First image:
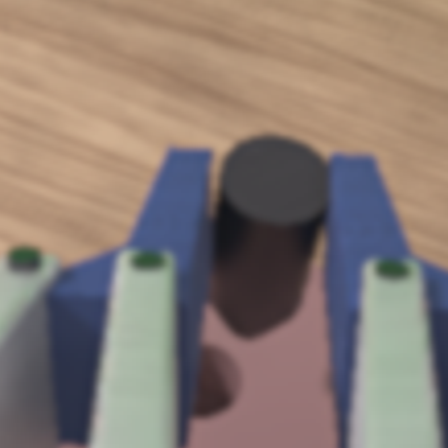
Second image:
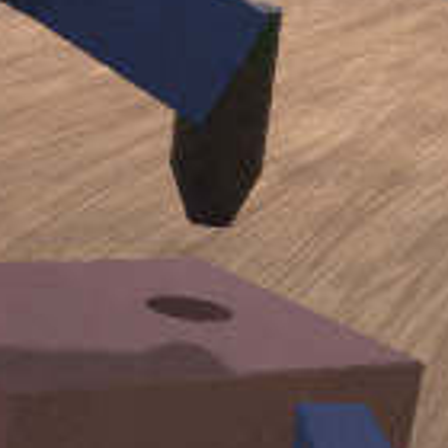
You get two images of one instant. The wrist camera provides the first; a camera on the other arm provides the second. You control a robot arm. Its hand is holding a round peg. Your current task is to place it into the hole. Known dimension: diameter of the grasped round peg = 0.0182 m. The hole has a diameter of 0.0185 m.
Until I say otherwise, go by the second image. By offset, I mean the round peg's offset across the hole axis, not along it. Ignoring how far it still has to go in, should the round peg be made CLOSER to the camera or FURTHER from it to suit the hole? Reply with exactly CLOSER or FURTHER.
FURTHER
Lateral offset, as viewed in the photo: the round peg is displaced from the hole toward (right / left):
Right
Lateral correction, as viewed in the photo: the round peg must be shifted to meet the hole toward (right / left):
Left
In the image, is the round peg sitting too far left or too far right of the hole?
Right
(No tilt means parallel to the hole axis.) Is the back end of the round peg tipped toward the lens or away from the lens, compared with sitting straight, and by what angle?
Toward the lens, 3°
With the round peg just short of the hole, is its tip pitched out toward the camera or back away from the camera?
Back away from the camera
